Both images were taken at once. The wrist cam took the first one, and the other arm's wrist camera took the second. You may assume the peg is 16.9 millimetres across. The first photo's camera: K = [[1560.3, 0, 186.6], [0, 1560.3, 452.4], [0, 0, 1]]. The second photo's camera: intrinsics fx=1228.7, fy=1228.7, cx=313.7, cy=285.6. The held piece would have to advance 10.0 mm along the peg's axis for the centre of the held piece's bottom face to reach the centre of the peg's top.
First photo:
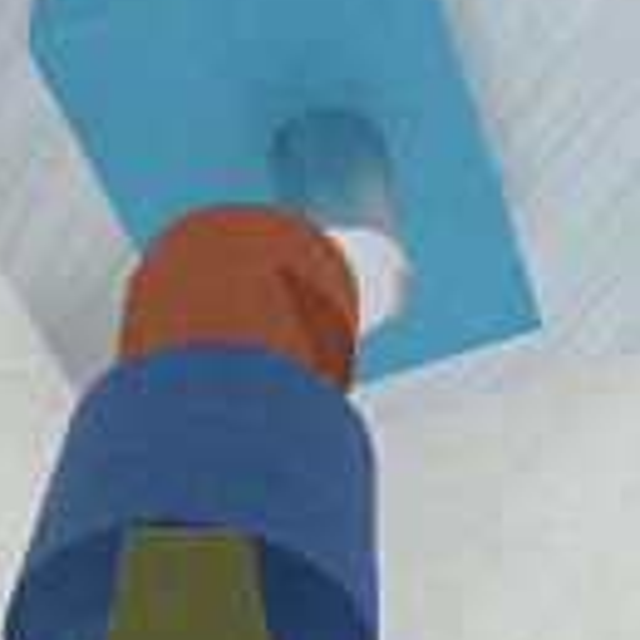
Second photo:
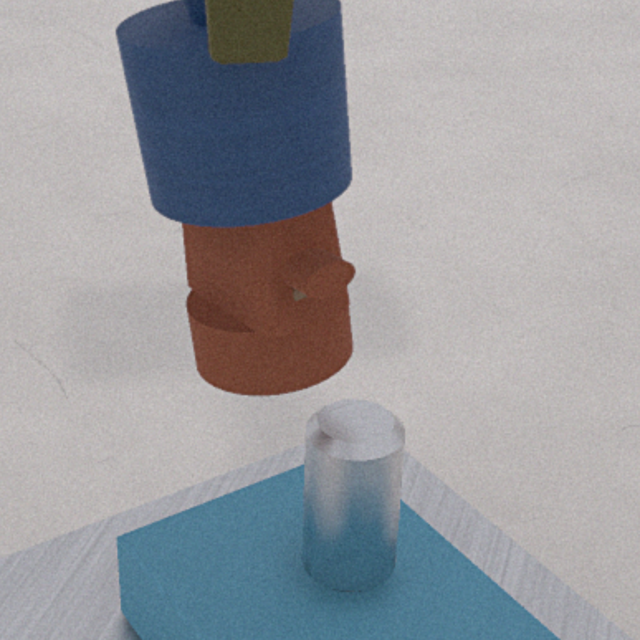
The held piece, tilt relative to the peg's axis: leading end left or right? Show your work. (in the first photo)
Leading end at (245, 299)
30 mm back along its center line: (219, 464)
If it were straight, that would be at (255, 479)
The difference has a component of 33.1 px left
At about 9.85 px/mm, that's 33.1 / 9.85 = 3.4 mm
Its back end leans asin(3.4 / 30) = 7° that way, so its leading end points right
Answer: Right
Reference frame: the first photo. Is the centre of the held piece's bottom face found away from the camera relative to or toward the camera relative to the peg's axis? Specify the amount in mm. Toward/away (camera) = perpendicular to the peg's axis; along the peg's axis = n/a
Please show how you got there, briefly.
The first photo: leading end at (245, 299), peg at (344, 293)
The second photo: leading end at (274, 354), peg at (355, 420)
Let g be the gap along the axis, d the offset away from the first photo's camera, and s the offset to the right in the first photo
s ≈ -11.8 mm
In the first photo it looks -0.9 mm out along the axis: 0.61 g + 0.79 d + 0.04 s = -0.9
In the second photo it looks 10.1 mm out along the axis: 0.82 g - 0.53 d + 0.21 s = 10.1
Solving: g = 10.0 mm, d = -8.3 mm
Answer: 8.3 mm toward
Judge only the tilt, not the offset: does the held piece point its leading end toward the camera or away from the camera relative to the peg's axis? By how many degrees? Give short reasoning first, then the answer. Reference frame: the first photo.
Leading end at (245, 299)
30 mm back along its center line: (219, 464)
If it were straight, that would be at (255, 479)
The difference has a component of 16.5 px toward the camera
At about 7.14 px/mm, that's 16.5 / 7.14 = 2.3 mm
Its back end leans asin(2.3 / 30) = 4° that way, so its leading end points away from the camera
Answer: 4 deg away
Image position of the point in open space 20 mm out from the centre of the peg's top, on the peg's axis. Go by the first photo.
(358, 399)
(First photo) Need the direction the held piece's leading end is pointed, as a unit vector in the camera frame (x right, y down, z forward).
[0.11, -0.63, 0.77]
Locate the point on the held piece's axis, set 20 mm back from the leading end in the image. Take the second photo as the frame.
(260, 246)
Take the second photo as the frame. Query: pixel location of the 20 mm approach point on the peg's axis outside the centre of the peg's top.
(361, 317)
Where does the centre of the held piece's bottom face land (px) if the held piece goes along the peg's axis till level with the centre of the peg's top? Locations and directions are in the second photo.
(274, 404)
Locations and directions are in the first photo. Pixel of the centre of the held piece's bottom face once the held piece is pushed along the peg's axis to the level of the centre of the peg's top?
(242, 248)
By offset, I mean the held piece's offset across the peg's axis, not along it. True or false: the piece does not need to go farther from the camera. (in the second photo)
True
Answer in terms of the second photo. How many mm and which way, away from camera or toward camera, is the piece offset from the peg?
3.8 mm away from the camera.
